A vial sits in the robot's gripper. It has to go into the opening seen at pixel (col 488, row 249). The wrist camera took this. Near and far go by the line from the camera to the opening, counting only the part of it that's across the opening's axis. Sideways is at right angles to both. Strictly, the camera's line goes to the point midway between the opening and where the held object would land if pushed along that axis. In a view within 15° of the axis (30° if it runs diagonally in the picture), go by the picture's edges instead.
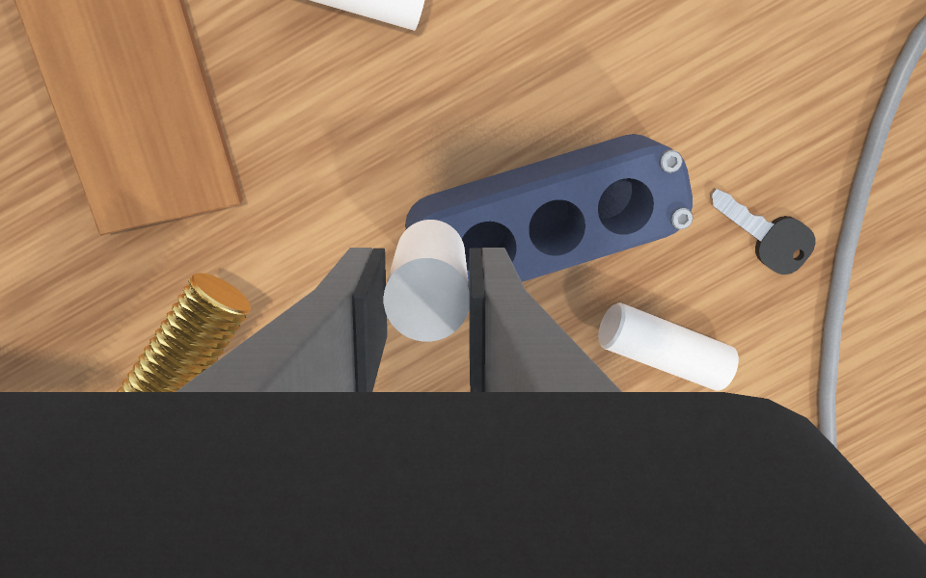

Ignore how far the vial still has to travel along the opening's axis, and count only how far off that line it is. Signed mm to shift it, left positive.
-14.2 mm

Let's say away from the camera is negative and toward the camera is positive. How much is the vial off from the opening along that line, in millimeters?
+19.8 mm

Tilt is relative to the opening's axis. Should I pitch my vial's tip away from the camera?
No.

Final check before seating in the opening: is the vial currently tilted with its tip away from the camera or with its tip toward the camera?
It is tilted with its tip 7° away from the camera.

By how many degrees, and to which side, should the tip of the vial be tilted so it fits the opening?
4° to the left

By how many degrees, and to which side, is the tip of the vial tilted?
4° to the right
